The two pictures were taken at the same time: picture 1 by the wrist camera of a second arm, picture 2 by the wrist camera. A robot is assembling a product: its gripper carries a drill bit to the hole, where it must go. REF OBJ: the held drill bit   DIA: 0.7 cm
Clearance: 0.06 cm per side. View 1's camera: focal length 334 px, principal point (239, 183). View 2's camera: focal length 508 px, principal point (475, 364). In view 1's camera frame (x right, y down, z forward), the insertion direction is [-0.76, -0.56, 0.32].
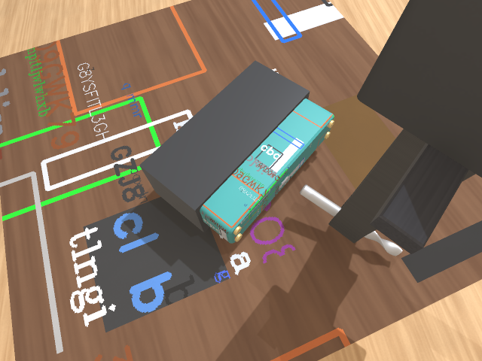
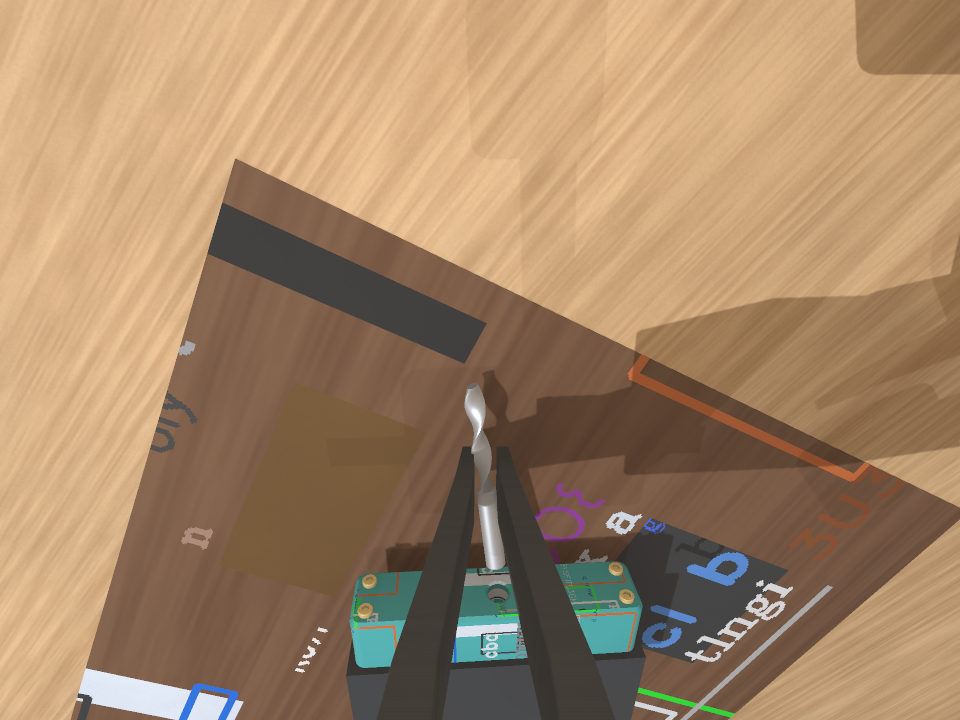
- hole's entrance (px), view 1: (285, 177)
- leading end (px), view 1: (302, 188)
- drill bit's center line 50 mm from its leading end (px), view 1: (371, 235)
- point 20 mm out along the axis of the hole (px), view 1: (312, 195)
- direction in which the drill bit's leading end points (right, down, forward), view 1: [-0.82, -0.56, 0.09]
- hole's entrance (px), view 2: (498, 591)
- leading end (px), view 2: (495, 565)
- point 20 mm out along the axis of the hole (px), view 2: (499, 552)
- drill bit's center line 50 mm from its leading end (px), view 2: (479, 438)
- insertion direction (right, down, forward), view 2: [-0.01, 0.90, 0.44]
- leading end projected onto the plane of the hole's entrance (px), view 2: (495, 588)
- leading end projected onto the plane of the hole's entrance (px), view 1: (286, 177)

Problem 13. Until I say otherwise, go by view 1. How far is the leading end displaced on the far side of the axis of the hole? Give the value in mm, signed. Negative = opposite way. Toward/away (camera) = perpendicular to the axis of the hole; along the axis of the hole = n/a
2

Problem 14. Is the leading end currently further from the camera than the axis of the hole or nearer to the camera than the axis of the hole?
further

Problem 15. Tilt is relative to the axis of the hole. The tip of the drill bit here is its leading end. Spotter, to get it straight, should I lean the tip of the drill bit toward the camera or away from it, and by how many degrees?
Away from the camera, 14°

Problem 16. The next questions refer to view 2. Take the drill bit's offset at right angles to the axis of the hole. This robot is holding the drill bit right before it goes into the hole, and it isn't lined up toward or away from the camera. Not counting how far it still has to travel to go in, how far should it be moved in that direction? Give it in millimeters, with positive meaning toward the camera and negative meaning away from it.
+1 mm

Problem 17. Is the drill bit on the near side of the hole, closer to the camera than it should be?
No
